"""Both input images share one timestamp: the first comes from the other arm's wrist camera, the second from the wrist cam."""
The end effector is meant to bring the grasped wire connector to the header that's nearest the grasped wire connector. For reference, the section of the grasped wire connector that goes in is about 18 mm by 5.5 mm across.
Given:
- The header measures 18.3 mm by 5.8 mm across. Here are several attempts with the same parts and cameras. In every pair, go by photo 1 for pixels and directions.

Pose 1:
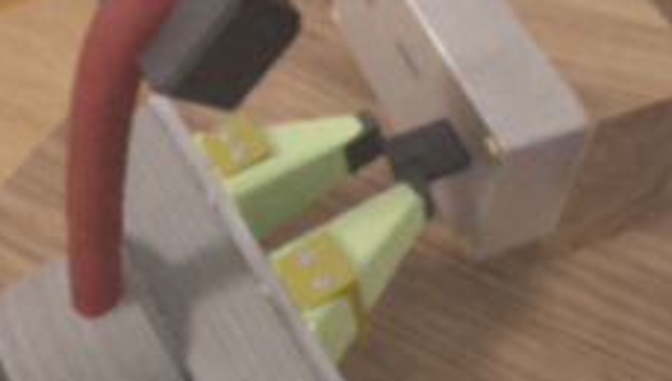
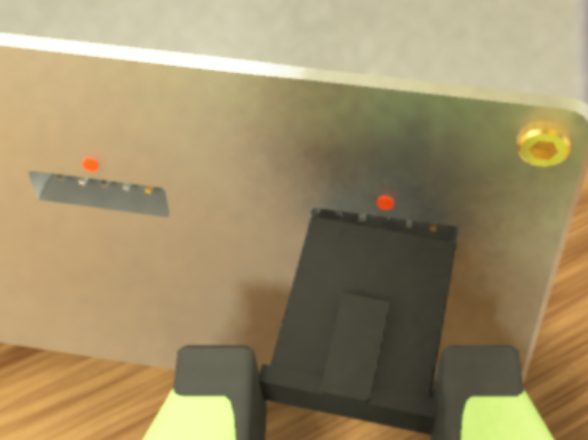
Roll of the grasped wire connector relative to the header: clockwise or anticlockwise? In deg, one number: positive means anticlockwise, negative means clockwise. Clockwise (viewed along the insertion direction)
0
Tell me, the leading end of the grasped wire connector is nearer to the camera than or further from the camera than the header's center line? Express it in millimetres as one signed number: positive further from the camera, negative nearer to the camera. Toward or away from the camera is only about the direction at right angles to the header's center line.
0.0
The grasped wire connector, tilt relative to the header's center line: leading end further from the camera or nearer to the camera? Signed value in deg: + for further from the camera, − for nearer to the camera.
-10
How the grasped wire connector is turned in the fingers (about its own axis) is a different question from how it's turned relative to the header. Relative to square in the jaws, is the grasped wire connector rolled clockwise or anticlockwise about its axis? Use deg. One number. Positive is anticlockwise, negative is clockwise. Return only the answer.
1
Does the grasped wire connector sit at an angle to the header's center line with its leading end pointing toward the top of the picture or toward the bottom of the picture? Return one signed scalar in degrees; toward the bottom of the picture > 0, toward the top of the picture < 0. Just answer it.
-2
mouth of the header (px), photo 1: (457, 142)
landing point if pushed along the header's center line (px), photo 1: (457, 142)
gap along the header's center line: 1.0 mm

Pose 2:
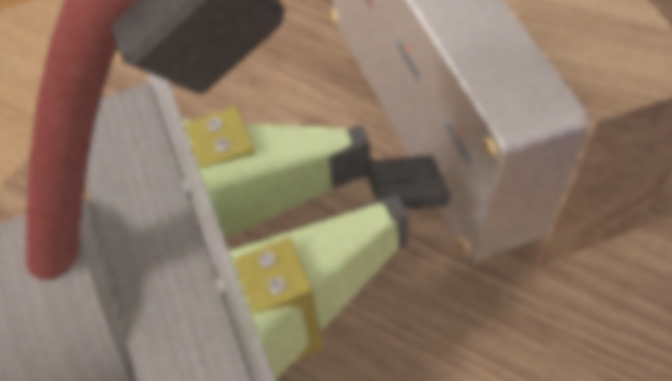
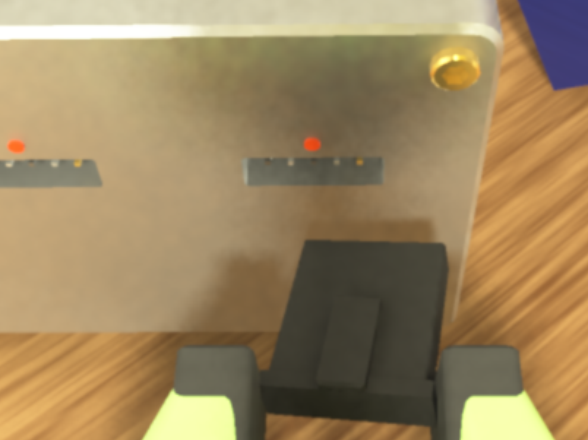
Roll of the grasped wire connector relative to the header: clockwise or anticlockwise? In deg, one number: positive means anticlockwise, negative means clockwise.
10
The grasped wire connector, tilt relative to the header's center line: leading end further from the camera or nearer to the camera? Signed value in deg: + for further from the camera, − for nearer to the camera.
0
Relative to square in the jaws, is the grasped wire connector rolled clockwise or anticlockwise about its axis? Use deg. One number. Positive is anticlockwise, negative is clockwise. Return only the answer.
10
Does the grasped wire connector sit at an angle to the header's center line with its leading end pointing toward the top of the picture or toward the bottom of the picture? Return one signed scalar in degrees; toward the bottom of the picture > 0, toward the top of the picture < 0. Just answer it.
12
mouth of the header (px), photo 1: (457, 142)
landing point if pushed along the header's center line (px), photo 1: (467, 170)
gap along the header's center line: 9.4 mm

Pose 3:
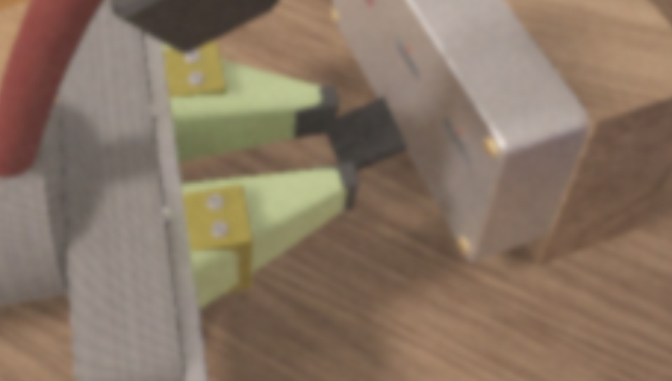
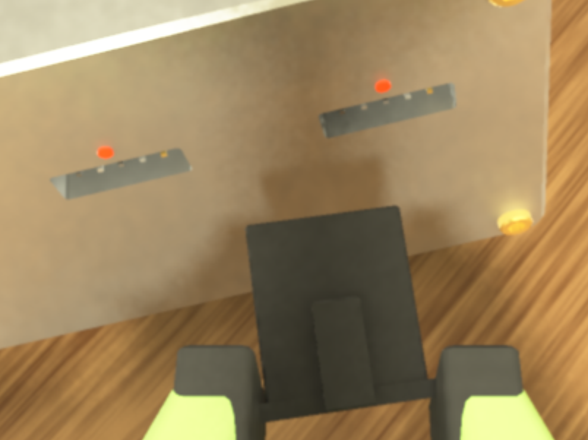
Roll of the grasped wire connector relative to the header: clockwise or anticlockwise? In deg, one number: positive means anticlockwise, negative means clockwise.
-9
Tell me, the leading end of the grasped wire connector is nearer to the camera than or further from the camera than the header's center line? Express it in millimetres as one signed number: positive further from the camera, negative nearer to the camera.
1.3
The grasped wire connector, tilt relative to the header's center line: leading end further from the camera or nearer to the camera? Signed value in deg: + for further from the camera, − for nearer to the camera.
-18
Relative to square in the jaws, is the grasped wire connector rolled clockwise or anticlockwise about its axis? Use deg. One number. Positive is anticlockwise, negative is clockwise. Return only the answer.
-3
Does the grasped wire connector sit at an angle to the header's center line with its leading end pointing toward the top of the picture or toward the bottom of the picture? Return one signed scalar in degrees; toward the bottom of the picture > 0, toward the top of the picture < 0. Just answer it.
-7
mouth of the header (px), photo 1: (457, 142)
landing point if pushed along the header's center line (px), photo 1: (444, 106)
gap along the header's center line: 17.1 mm
